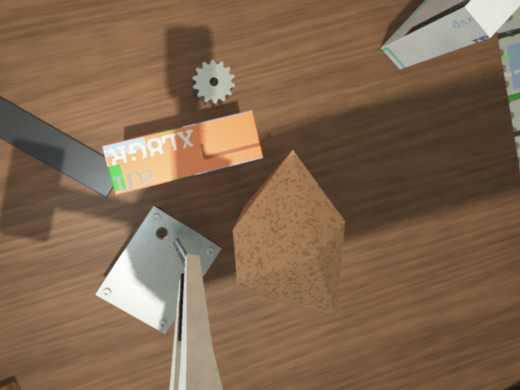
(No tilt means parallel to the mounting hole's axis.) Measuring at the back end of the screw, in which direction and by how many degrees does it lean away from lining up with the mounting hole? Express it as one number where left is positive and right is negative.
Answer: -23°
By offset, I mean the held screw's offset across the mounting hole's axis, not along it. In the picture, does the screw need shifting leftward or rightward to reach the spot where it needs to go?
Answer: It needs shifting leftward.
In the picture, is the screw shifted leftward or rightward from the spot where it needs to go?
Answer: It's shifted rightward.
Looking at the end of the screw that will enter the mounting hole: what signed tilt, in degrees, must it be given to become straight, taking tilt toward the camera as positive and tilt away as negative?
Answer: -21°
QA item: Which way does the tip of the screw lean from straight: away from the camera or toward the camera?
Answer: The tip leans 21° toward the camera.
